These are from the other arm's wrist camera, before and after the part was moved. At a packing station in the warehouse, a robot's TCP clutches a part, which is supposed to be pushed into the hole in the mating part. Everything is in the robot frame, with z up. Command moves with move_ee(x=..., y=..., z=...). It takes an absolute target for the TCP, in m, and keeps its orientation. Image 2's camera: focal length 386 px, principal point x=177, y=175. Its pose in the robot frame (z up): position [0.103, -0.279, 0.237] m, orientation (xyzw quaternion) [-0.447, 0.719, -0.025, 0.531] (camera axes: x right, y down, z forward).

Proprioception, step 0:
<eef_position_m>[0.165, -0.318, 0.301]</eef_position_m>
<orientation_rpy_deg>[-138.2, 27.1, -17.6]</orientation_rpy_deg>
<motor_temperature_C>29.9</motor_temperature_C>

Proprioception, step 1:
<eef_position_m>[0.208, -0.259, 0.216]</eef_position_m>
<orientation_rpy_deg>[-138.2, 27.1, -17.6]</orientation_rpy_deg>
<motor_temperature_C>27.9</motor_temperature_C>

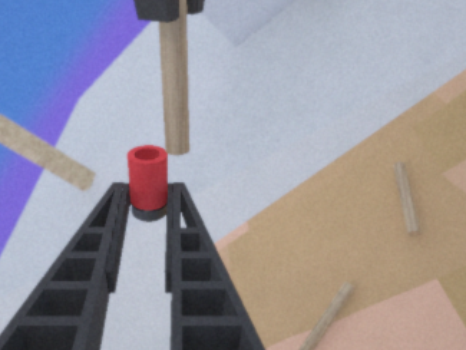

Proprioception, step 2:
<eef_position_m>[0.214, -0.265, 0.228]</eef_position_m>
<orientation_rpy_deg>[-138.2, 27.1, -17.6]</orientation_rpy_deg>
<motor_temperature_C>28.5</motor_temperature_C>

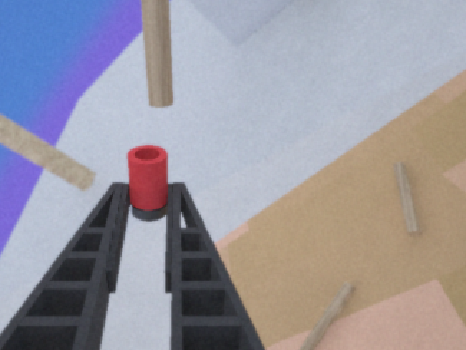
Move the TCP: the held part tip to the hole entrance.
move_ee(x=0.215, y=-0.247, z=0.219)

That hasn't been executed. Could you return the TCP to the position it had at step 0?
move_ee(x=0.165, y=-0.318, z=0.301)
